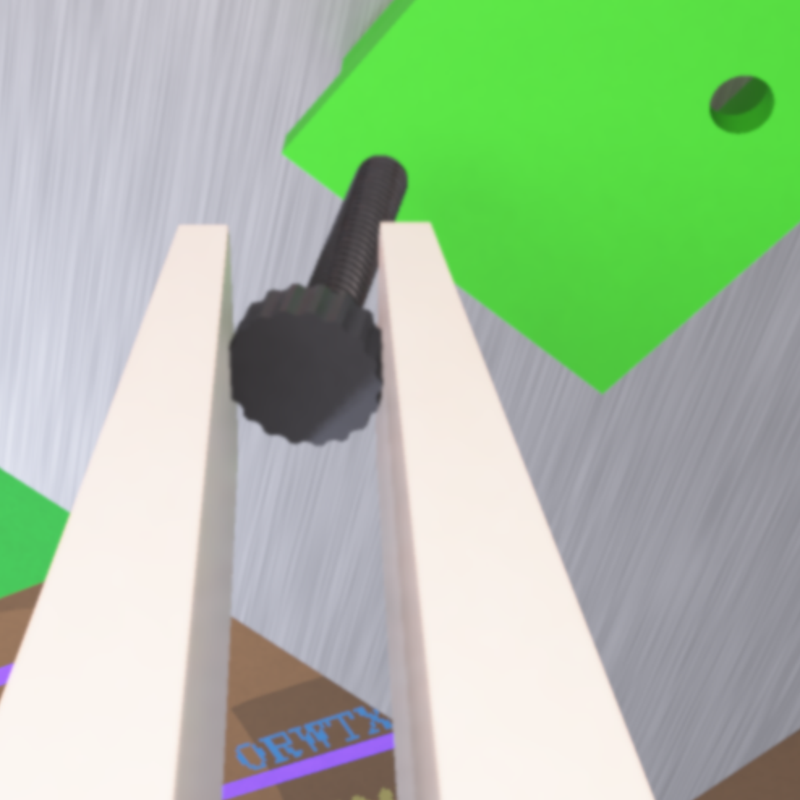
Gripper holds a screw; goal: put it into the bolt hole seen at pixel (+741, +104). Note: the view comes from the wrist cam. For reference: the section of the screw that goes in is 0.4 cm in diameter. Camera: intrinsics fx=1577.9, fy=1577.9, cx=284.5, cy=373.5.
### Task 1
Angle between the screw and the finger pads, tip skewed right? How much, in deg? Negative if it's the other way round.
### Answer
13
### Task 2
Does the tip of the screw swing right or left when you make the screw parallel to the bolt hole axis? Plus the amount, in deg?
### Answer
Left, 7°
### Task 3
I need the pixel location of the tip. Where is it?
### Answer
(382, 177)
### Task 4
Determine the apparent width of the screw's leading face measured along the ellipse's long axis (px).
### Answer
53 px
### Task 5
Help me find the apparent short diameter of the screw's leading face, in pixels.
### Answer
47 px
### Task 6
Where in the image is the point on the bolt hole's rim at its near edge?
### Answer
(740, 75)
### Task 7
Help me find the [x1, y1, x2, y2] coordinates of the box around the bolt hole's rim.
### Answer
[709, 75, 774, 134]
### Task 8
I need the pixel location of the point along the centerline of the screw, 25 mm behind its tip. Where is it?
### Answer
(307, 365)
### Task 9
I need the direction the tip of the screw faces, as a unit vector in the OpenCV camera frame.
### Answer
[0.23, -0.55, 0.80]
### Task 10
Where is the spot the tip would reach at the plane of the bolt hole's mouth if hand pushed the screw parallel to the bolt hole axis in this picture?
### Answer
(390, 109)
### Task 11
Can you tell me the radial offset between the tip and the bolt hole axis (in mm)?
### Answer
26.9 mm
